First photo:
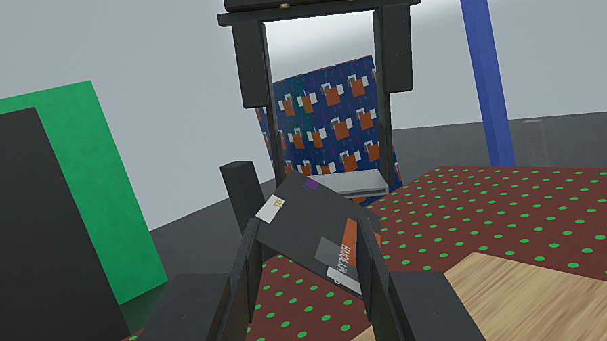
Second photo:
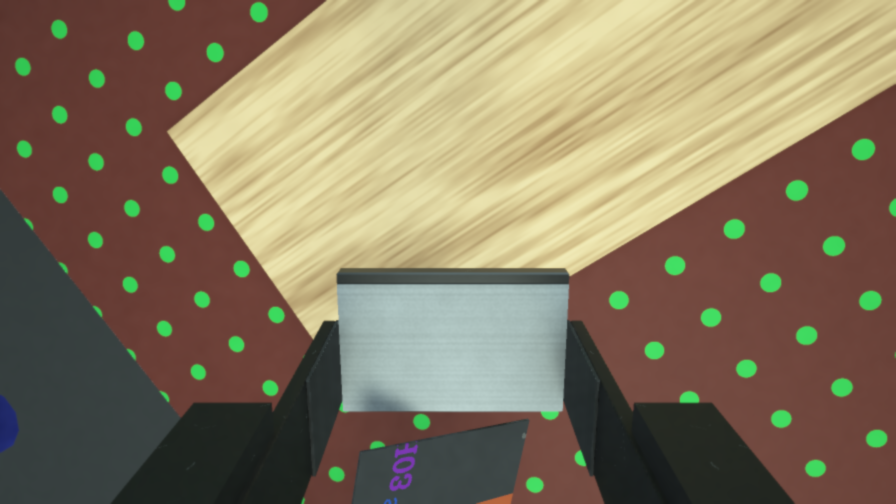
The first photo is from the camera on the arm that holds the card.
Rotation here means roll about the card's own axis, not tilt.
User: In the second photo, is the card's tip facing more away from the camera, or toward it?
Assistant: toward
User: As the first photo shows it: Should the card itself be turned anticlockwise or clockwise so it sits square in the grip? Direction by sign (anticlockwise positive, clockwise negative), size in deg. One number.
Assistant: 28.0
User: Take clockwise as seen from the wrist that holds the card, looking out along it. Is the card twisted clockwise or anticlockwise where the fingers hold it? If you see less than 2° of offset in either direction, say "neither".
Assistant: clockwise
